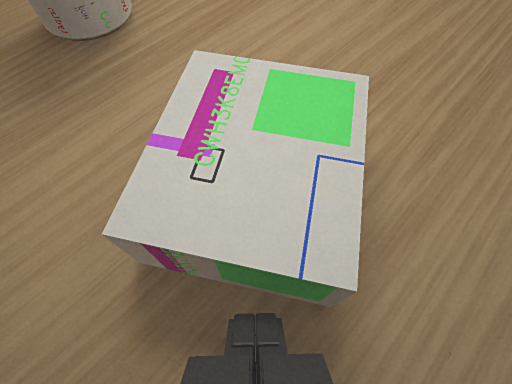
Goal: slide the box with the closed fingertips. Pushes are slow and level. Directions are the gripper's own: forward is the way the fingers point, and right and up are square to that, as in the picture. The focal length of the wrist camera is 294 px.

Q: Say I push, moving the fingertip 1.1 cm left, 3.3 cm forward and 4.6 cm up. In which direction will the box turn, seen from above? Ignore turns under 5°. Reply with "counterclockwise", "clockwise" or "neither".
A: clockwise

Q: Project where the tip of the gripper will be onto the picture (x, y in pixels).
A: (232, 217)

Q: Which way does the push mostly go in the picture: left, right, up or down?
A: up

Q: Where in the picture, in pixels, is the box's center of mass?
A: (256, 166)

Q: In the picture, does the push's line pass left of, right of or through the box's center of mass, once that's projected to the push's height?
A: Left of it

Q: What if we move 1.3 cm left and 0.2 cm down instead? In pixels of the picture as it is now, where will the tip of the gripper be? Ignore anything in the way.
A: (225, 341)
